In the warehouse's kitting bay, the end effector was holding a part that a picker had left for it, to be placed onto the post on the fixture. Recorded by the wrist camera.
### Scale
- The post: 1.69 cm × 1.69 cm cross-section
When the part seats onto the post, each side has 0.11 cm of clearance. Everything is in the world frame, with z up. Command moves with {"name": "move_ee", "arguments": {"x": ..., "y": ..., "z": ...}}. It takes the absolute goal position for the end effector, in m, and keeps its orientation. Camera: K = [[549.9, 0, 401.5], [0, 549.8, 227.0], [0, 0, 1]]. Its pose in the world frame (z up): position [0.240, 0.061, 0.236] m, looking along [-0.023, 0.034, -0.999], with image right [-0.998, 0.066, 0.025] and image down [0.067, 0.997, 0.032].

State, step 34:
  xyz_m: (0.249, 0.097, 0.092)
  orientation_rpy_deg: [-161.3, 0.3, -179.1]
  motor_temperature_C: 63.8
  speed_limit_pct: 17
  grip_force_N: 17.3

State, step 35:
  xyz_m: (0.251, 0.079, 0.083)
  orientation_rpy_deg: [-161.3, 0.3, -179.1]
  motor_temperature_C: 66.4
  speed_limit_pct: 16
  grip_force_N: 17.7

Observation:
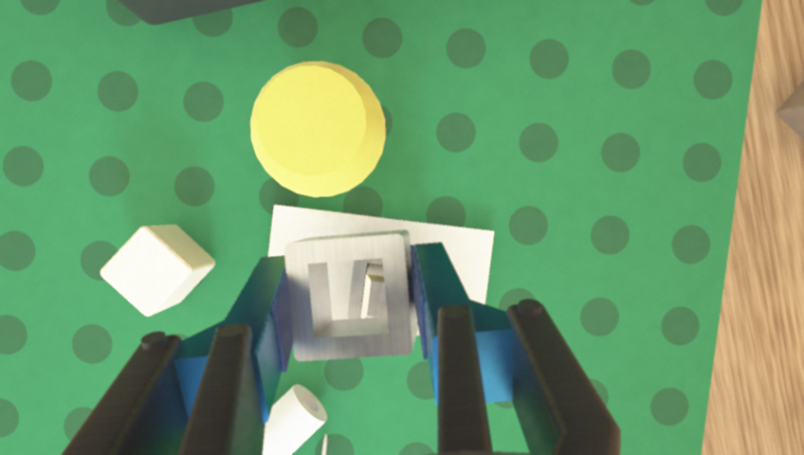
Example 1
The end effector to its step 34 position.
{"name": "move_ee", "arguments": {"x": 0.249, "y": 0.097, "z": 0.092}}

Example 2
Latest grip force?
17.7 N
